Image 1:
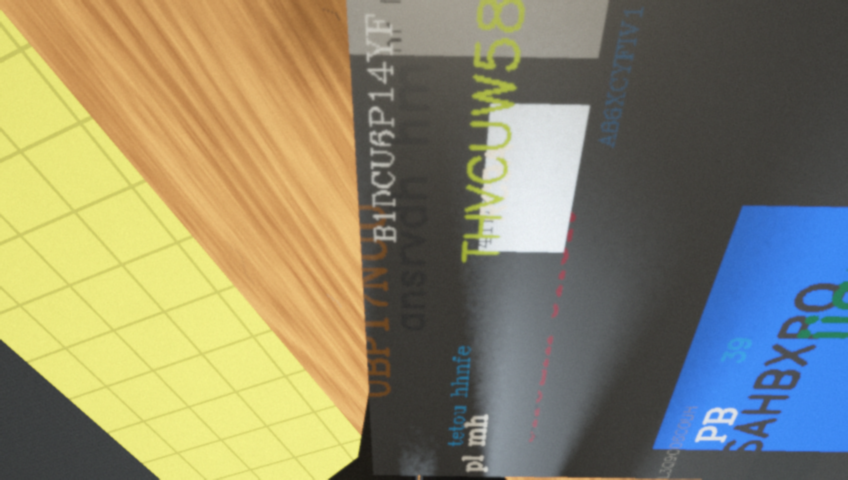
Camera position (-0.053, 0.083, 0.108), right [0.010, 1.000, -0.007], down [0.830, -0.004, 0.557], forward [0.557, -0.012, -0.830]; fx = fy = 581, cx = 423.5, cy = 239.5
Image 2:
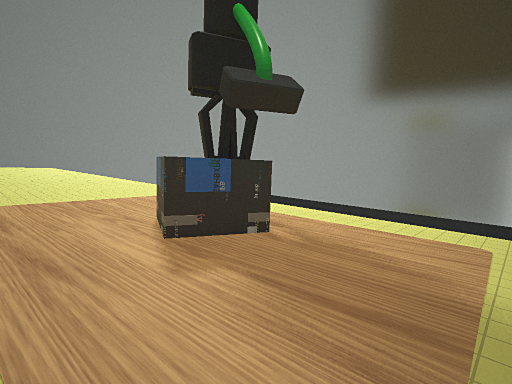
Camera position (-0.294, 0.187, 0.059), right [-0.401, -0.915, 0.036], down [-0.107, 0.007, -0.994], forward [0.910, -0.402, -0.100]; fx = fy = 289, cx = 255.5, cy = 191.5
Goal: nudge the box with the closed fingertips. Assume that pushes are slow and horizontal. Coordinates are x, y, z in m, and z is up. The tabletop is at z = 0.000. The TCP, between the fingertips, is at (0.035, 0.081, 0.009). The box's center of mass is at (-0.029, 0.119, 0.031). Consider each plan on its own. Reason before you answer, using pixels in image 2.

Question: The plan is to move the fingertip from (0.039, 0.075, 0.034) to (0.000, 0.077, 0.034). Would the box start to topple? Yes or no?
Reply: Center of mass: (208, 191)
Path: (229, 182) to (239, 185)
The push is 0.034 m up, and the edge of the base is 0.054 m past the center of mass.
Tipping takes table friction over about 1.6, and most tables have less.
Answer: No

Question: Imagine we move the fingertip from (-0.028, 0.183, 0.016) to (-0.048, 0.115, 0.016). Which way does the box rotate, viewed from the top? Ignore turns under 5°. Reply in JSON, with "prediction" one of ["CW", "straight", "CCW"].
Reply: Center of mass: (208, 191)
Path: (134, 208) to (217, 209)
Looking along the push, its line passes 0.017 m right of the center of mass.
Pushing on the right turns it counterclockwise.
Answer: {"prediction": "CCW"}

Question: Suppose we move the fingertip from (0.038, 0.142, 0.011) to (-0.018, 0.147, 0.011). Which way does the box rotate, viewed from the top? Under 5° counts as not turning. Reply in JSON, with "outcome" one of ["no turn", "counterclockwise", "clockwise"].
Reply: Center of mass: (208, 191)
Path: (172, 202) to (175, 211)
Looking along the push, its line passes 0.029 m right of the center of mass.
Pushing on the right turns it counterclockwise.
Answer: {"outcome": "counterclockwise"}
